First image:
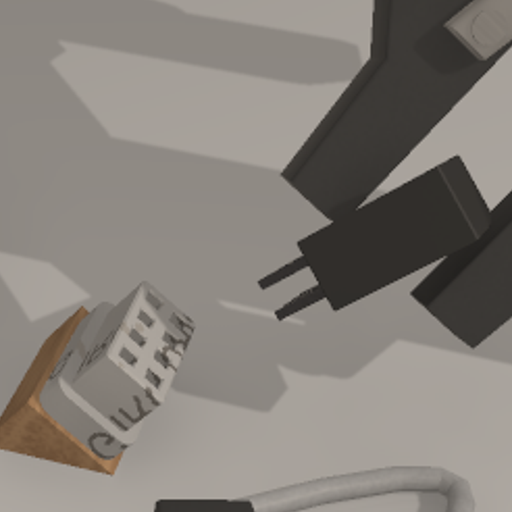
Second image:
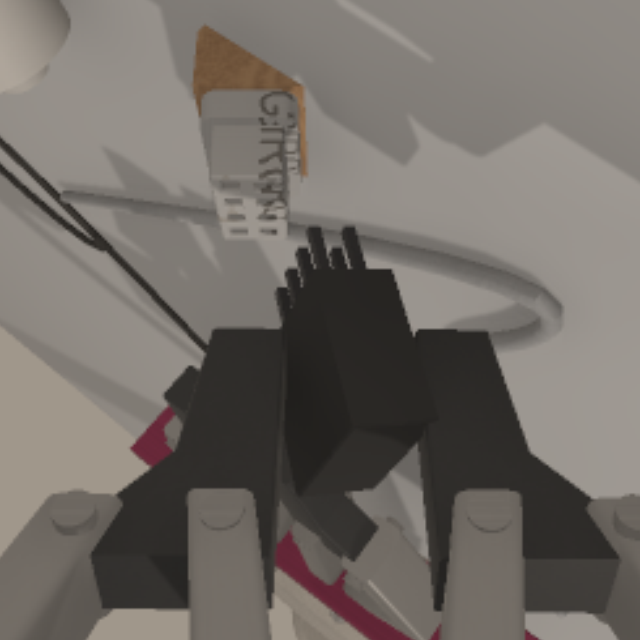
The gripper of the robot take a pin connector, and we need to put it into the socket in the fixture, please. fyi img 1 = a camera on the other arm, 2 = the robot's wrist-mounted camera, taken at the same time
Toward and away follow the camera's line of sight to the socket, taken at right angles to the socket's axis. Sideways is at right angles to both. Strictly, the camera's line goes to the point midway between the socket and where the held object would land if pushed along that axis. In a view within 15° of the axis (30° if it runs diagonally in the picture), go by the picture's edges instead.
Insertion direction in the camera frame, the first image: [-0.57, 0.52, 0.64]
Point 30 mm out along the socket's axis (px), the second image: (240, 394)
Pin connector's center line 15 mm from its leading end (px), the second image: (337, 354)
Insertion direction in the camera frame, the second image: [0.01, -0.89, 0.46]
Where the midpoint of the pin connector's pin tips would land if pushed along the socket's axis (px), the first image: (220, 340)
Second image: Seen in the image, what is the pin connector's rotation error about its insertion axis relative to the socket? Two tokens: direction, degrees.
clockwise 20
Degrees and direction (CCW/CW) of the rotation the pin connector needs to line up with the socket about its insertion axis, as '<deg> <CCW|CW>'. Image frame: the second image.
20 CCW
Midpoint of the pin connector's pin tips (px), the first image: (282, 291)
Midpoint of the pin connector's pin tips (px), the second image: (313, 260)
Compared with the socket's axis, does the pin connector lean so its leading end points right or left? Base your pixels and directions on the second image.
Left
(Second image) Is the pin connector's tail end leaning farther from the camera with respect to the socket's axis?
No
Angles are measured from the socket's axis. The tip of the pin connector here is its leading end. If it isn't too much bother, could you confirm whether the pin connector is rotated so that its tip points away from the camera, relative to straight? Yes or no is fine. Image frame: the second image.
Yes
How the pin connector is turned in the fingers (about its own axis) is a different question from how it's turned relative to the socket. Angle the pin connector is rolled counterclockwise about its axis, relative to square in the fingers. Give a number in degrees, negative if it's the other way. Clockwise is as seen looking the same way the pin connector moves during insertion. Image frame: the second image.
-19
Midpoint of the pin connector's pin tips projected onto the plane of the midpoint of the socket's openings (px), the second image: (314, 175)
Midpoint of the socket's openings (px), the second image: (250, 211)
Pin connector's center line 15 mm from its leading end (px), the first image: (372, 244)
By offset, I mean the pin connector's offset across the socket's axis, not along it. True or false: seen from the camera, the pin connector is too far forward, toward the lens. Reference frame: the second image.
True
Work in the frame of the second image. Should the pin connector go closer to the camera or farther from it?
Farther
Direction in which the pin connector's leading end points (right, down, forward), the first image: [-0.76, 0.43, 0.49]
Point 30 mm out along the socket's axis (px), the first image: (296, 218)
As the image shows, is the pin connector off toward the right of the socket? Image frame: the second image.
Yes
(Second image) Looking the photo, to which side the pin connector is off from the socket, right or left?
Right
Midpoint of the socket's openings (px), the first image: (154, 338)
